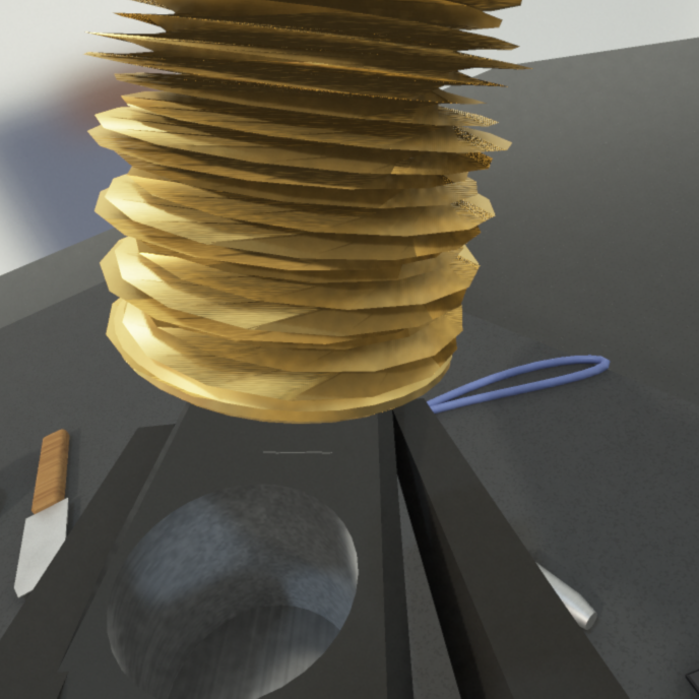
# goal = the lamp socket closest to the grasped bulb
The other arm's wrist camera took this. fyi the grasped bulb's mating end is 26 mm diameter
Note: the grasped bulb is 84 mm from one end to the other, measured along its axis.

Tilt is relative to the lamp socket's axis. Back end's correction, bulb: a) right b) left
b
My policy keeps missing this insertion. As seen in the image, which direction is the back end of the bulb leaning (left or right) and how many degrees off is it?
Right, 10 degrees
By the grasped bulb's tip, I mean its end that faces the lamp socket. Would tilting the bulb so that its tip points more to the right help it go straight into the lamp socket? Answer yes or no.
yes
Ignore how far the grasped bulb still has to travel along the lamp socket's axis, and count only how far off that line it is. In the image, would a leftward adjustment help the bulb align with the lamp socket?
Yes
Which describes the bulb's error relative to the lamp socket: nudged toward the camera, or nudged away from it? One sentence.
It's nudged toward the camera.
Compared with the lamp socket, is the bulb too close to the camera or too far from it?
Too close
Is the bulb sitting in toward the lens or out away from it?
in
